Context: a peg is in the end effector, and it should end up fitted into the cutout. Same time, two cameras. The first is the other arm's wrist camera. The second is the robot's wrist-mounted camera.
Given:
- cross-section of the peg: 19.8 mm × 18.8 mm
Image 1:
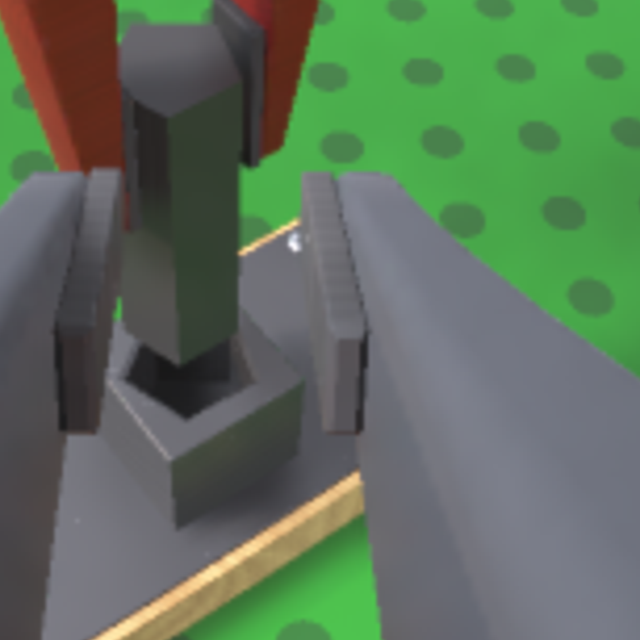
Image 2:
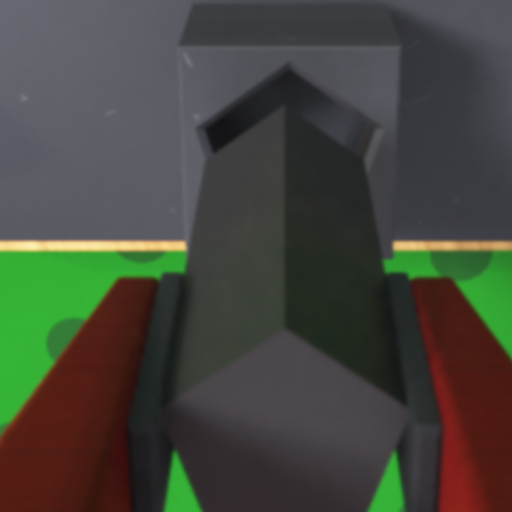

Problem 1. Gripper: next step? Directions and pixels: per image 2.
It's lined up and straight, so guide it straight in.
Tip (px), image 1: [181, 315]
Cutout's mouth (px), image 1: [189, 359]
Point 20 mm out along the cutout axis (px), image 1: [186, 293]
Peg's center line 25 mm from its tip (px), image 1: [177, 223]
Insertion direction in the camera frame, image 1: [-0.03, 0.61, 0.79]
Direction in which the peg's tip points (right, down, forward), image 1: [-0.03, 0.61, 0.79]
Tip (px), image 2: [284, 184]
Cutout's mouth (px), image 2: [289, 158]
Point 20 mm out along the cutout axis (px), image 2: [290, 212]
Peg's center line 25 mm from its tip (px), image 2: [284, 266]
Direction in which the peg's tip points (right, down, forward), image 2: [0.00, -0.40, 0.92]
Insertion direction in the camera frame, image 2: [0.00, -0.40, 0.92]
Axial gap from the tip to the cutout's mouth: 13 mm
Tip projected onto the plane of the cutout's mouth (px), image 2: [284, 151]
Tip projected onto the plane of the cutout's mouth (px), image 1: [183, 358]
